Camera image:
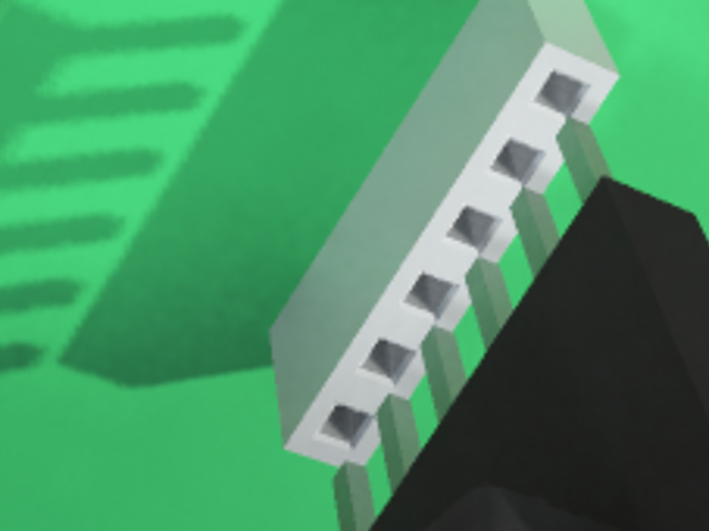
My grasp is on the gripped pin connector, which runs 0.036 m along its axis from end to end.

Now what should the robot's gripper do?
It's lined up and straight, so slide it straight in.

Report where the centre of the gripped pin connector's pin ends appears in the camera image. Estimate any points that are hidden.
[459, 305]

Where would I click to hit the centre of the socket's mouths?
[450, 263]

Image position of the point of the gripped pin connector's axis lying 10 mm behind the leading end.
[493, 428]

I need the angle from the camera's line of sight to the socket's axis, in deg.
39°

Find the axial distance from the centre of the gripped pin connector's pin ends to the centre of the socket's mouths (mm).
4 mm

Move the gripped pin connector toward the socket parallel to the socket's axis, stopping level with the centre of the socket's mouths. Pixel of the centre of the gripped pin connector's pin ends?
[447, 262]

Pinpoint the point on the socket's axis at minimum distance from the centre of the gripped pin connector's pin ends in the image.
[461, 306]
